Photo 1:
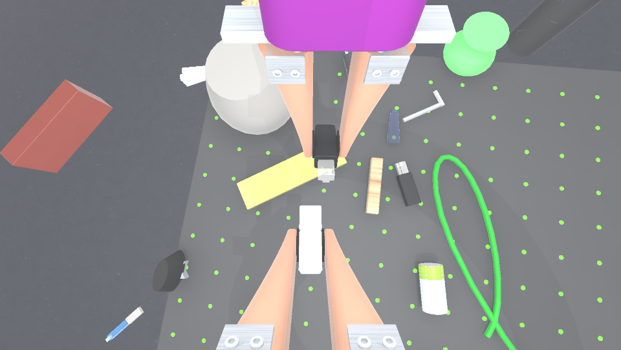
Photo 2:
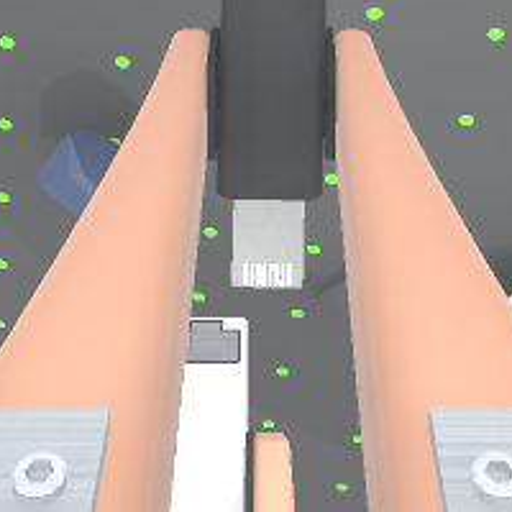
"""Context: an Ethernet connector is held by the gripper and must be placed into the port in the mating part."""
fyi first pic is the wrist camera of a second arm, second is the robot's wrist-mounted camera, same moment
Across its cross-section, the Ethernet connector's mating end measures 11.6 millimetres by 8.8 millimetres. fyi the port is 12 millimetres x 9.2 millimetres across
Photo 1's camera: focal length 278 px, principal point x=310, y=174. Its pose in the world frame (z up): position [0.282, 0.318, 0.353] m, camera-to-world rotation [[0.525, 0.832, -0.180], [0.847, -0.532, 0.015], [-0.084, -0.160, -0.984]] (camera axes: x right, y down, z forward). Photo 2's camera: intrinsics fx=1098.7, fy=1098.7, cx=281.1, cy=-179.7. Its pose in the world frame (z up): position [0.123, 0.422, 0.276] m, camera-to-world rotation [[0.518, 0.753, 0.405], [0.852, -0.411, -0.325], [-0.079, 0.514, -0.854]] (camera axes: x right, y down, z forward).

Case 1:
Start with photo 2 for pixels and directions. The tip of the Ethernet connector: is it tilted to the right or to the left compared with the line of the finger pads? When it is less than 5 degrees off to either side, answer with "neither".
neither

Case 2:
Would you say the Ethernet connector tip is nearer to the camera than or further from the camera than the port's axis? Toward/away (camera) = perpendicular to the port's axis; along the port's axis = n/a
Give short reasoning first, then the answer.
Photo 2: tip at x=267, y=280, port at x=204, y=345
Photo 1: tip at x=326, y=177, port at x=310, y=208
Let g be the gap along the axis, d the offset away from photo 2's camera, and s the offset to the right in photo 2
s ≈ 10.9 mm
In photo 2 it looks 9.2 mm out along the axis: 0.72 g + 0.69 d - 0.02 s = 9.2
In photo 1 it looks 21.5 mm out along the axis: 0.97 g - 0.26 d - 0.01 s = 21.5
Solving: g = 20.3 mm, d = -7.5 mm
So: Nearer

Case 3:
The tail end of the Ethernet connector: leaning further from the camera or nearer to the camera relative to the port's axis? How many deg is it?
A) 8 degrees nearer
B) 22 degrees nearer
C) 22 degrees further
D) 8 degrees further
C

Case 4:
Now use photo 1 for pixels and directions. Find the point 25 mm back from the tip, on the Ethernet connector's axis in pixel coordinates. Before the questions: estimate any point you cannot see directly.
x=325, y=153

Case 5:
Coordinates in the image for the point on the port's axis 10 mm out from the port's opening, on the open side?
x=310, y=194

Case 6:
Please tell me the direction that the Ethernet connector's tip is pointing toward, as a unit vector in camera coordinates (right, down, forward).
[-0.02, 0.73, -0.69]

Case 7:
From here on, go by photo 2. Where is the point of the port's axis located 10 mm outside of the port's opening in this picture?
x=203, y=300

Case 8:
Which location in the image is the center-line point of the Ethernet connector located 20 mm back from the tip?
x=269, y=159

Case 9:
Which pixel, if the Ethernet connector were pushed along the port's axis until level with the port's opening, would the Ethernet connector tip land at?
x=266, y=377

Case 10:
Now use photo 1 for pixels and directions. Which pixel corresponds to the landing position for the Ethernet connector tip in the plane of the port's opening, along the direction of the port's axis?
x=326, y=205

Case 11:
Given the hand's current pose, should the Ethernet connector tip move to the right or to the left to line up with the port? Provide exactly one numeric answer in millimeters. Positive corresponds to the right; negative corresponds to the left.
-11.4

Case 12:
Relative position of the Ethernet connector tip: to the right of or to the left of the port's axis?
Right

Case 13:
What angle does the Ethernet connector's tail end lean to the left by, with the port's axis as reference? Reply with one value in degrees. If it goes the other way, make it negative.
0
